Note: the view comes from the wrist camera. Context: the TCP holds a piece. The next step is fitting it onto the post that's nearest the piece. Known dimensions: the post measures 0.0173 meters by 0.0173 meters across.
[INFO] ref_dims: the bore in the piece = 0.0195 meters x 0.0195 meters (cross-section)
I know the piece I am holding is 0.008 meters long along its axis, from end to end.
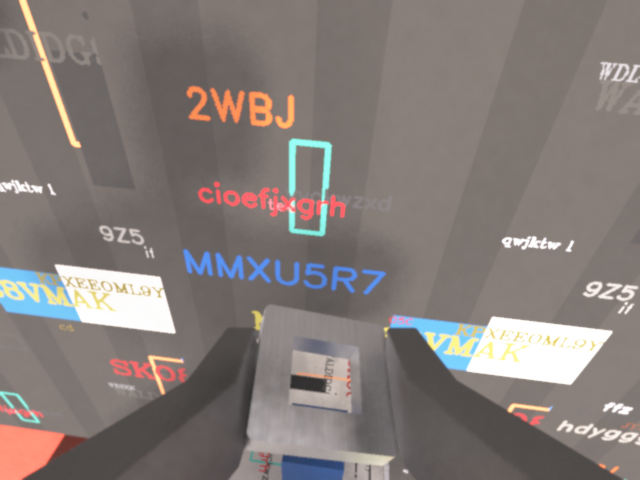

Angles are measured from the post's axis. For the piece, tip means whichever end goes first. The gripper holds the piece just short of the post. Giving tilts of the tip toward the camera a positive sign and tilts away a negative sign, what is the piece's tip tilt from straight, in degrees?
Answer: -6.1°
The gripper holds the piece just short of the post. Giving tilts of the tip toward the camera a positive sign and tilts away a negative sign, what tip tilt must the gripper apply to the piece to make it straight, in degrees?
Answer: +6.1°
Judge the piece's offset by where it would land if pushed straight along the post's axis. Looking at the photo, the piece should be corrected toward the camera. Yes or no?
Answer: Yes
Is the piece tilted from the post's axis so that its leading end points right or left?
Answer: Left
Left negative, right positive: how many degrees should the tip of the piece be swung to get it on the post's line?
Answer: 13.9°
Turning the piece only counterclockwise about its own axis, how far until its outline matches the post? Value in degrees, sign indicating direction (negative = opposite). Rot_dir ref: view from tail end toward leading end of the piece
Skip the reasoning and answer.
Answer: -6.6
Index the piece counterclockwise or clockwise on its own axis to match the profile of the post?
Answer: Clockwise
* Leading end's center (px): (318, 385)
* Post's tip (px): (316, 434)
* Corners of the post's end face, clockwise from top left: (292, 402), (347, 410), (344, 470), (281, 461)
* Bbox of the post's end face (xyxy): [281, 402, 347, 470]
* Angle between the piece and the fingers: 57.1°
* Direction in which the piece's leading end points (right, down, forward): [-0.28, 0.68, 0.68]
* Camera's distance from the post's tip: 12.4 cm
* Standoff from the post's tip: 12.7 mm
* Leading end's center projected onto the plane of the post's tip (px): (316, 409)
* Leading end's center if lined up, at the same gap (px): (318, 411)
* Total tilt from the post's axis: 15.2°
